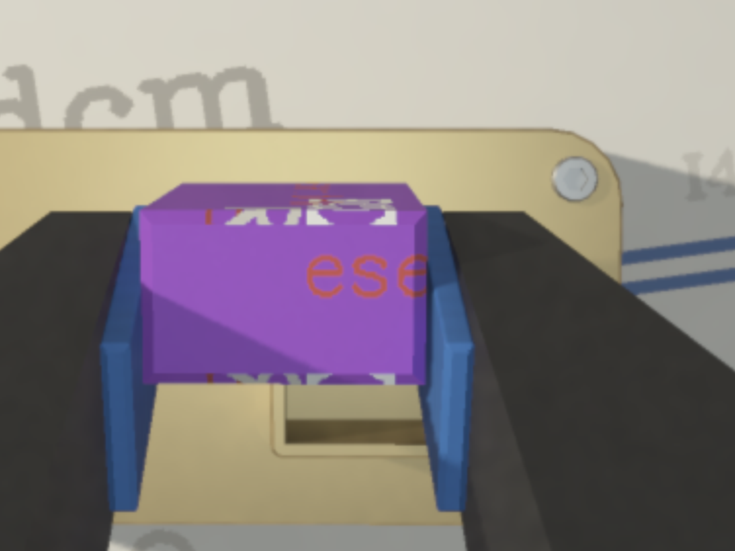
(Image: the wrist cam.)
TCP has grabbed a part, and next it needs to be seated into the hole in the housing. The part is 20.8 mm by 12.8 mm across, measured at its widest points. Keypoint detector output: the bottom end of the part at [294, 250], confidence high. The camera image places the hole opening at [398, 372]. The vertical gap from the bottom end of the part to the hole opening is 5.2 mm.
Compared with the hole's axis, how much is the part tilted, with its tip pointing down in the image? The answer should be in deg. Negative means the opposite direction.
-3
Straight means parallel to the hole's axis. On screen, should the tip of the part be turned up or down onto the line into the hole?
down
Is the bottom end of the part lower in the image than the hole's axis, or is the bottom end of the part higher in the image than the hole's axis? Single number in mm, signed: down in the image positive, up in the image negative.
-12.3
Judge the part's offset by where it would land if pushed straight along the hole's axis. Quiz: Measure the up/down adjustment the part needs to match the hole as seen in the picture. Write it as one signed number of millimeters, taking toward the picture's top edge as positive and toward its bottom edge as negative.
-12.3 mm
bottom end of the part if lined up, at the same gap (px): [401, 380]
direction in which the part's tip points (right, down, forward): [0.03, -0.15, 0.99]
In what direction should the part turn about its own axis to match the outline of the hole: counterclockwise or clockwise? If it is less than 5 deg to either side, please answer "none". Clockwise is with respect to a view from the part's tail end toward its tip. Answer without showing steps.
none
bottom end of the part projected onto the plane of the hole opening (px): [295, 247]
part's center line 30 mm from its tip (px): [284, 292]
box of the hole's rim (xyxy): [284, 300, 513, 445]
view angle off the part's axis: 6 deg
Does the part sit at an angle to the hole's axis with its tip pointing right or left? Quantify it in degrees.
right, 1 deg
